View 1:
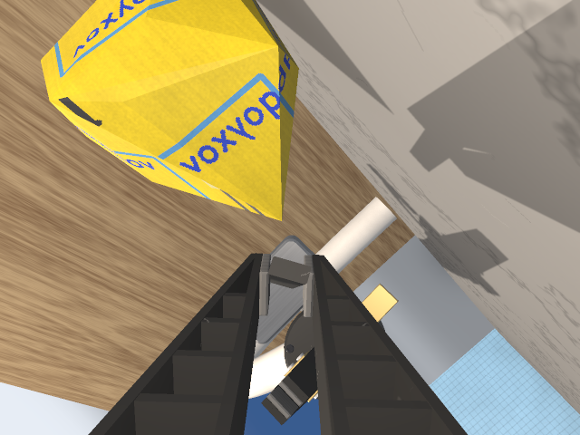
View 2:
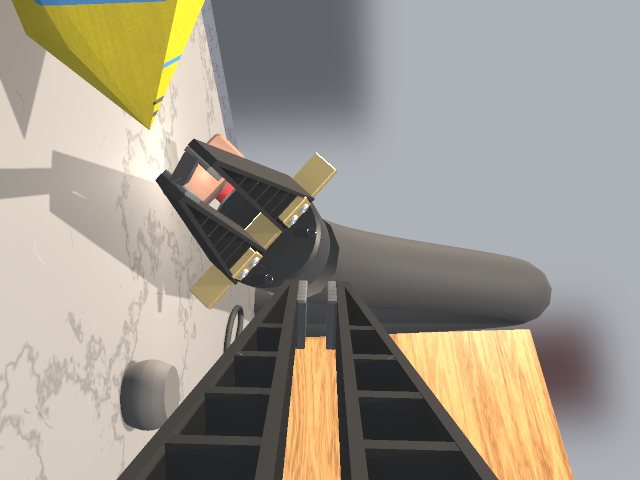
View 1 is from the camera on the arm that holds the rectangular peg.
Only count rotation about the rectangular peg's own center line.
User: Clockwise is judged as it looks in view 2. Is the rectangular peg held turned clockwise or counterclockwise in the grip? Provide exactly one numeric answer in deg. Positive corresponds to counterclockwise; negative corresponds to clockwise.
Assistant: +14

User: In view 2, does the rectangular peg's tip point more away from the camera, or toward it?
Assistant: Toward

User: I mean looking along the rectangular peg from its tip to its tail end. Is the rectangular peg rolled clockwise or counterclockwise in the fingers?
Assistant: Counterclockwise

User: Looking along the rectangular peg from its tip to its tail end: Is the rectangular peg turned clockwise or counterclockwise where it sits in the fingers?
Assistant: Counterclockwise

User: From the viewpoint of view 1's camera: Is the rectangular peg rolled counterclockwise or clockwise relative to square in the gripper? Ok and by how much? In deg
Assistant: Clockwise, 14°
